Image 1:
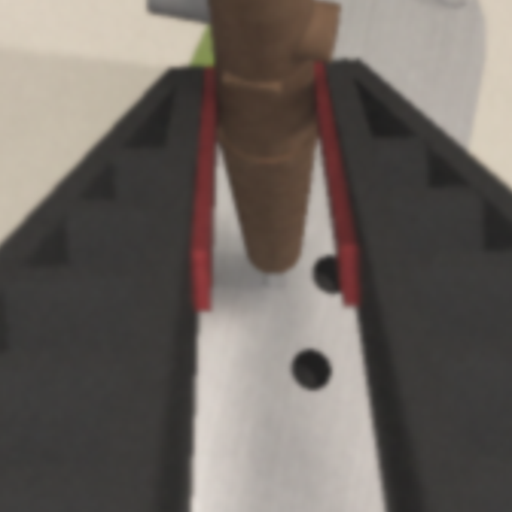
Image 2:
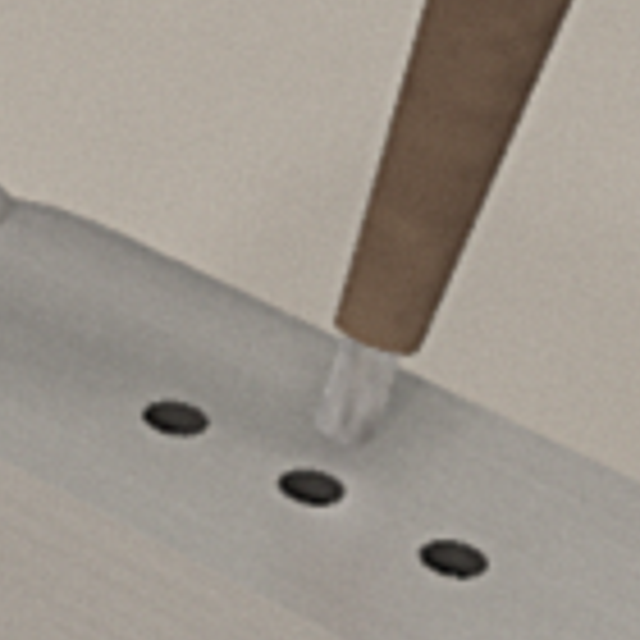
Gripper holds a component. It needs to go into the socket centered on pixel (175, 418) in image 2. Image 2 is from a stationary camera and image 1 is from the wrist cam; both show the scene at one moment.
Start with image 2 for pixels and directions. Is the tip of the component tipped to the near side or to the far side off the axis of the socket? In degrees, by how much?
Near side, 12°
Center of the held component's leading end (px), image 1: (275, 272)
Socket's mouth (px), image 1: (311, 369)
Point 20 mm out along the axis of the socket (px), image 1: (362, 322)
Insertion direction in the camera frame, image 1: [-0.13, 0.46, 0.88]
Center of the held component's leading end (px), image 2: (342, 431)
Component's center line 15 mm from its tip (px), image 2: (418, 219)
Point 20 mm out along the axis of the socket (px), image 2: (218, 148)
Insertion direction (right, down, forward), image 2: [-0.06, 0.86, 0.51]
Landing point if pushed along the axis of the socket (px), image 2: (340, 439)
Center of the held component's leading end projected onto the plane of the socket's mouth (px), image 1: (273, 274)
